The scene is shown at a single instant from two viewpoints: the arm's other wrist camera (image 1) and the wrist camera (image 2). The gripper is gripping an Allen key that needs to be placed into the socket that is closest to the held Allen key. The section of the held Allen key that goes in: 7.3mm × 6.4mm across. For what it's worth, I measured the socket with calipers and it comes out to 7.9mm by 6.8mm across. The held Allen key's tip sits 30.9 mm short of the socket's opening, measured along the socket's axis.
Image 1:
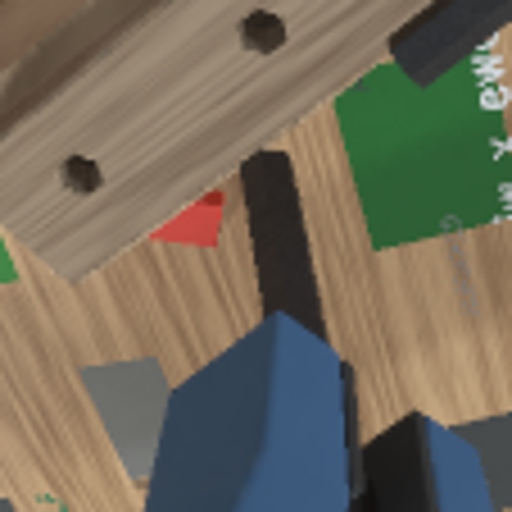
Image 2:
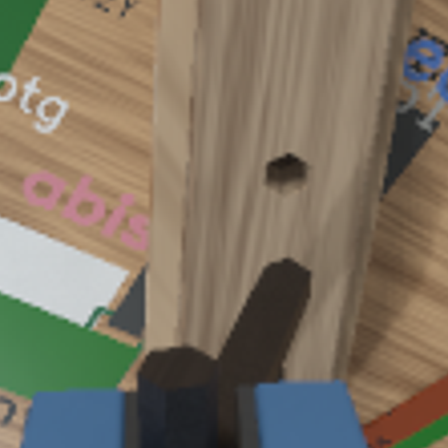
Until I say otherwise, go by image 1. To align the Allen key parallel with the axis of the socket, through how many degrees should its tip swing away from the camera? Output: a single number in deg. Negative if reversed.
17.6
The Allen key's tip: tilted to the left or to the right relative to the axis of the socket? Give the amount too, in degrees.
8.2 deg left
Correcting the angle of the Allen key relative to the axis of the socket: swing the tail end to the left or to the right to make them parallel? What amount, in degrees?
8.2 deg left
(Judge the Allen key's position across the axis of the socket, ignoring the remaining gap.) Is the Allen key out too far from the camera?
Yes
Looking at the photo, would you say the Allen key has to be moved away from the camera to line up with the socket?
No
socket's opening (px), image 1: [262, 32]
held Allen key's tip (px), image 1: [266, 164]
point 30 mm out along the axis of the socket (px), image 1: [260, 135]
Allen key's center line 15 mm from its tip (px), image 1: [283, 258]
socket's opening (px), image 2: [287, 175]
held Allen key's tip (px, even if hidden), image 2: [288, 279]
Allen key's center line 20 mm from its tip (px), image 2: [251, 359]
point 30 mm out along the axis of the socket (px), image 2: [309, 288]
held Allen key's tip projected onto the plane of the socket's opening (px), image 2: [268, 163]
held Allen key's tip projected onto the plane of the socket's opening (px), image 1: [267, 54]
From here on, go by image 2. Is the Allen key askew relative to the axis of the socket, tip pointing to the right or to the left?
right
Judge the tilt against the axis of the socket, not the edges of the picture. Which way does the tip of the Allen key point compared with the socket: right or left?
Right
